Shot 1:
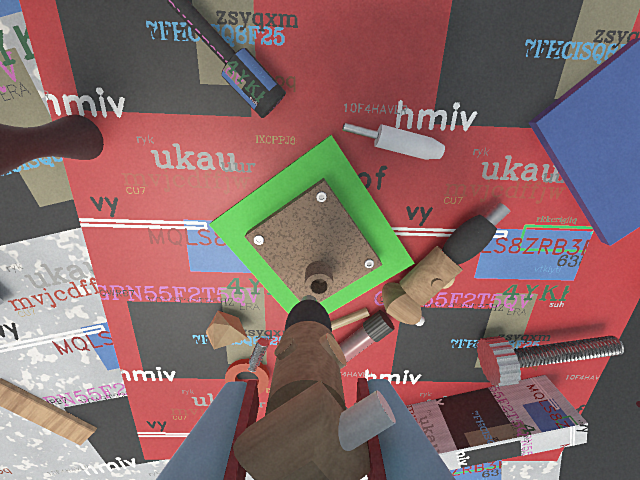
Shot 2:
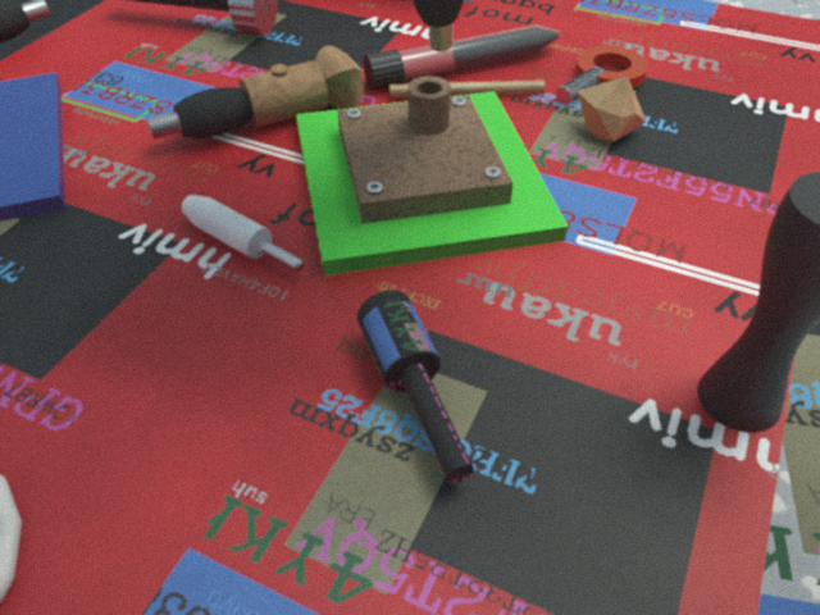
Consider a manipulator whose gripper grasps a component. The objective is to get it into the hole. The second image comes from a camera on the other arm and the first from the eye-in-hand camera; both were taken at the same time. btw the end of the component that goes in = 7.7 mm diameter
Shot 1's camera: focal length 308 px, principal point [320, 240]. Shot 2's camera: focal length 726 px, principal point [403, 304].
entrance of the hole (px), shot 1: [319, 286]
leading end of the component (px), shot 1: [308, 302]
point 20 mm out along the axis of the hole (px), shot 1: [319, 310]
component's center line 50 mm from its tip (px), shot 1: [307, 370]
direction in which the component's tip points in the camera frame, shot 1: [-0.03, -0.19, 0.98]
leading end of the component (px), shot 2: [441, 44]
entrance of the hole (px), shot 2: [429, 87]
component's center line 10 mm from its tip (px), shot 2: [439, 17]
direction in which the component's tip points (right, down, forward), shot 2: [0.10, 0.54, 0.83]
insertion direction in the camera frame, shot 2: [0.01, 0.69, 0.72]
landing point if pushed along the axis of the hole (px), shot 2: [440, 93]
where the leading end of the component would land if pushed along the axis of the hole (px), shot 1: [309, 282]
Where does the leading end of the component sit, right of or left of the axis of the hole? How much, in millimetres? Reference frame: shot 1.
left, 4.9 mm
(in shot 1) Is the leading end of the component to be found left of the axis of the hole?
yes
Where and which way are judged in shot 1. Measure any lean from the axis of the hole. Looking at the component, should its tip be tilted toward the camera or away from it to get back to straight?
toward
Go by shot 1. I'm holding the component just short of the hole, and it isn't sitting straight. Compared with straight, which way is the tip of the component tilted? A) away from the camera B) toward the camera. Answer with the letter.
A
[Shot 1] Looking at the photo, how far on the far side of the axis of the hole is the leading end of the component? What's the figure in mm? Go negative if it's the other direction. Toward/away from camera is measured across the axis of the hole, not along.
-2.2
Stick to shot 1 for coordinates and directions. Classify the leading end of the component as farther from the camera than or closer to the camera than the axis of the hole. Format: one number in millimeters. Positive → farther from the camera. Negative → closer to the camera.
-2.2
